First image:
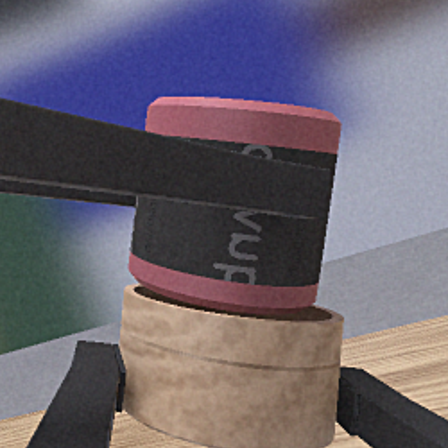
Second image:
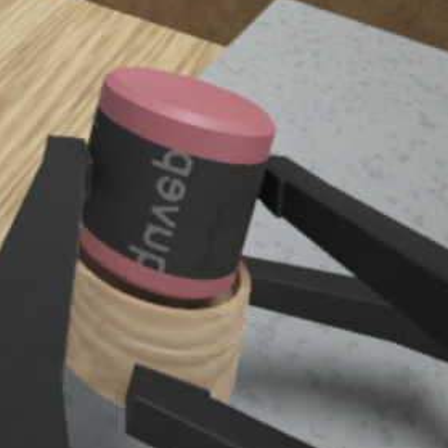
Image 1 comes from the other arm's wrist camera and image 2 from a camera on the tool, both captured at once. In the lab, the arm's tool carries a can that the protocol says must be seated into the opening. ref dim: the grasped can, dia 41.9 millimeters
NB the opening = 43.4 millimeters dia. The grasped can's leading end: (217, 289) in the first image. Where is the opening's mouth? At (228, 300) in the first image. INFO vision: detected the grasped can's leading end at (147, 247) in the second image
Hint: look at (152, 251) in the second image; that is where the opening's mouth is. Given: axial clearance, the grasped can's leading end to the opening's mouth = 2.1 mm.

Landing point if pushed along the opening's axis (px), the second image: (146, 254)
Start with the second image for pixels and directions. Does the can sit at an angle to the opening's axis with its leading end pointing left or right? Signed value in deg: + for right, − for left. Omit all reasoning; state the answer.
-6
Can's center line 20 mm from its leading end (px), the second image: (166, 175)
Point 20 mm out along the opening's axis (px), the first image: (235, 213)
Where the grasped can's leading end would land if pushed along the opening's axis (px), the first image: (216, 298)
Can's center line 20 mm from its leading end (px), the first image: (228, 204)
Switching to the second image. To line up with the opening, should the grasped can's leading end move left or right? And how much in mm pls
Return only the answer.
1.4 mm right
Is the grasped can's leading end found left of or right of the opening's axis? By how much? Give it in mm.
1.4 mm left
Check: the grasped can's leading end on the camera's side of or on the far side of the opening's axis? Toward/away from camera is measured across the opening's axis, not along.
Camera's side
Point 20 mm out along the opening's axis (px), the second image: (163, 179)
